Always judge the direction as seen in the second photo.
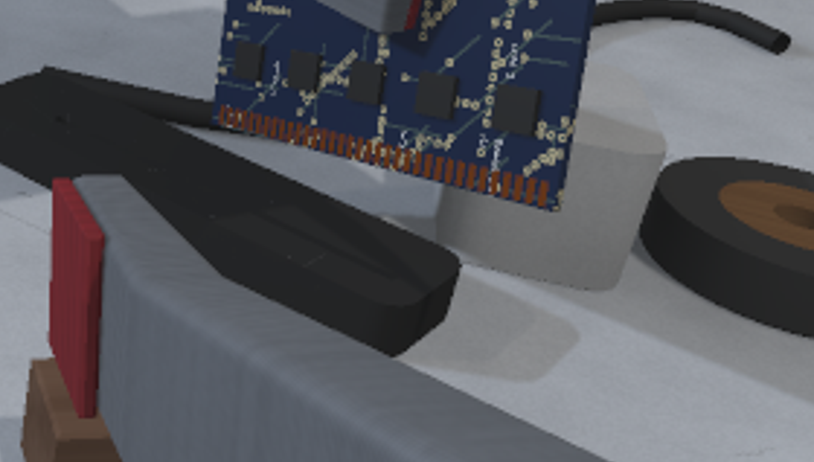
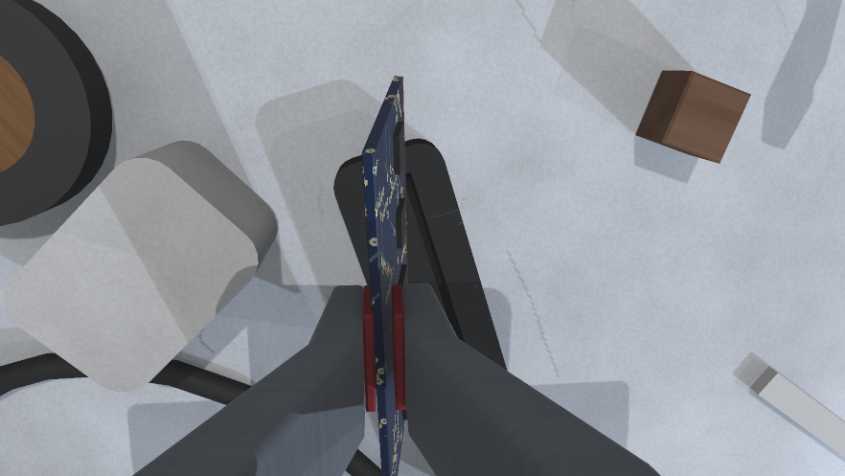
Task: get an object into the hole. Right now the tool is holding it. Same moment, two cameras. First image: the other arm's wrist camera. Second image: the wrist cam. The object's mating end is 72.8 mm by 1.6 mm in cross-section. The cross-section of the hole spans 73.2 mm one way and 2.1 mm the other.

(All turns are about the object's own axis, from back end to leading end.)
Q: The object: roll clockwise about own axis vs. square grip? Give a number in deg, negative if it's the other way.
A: -1
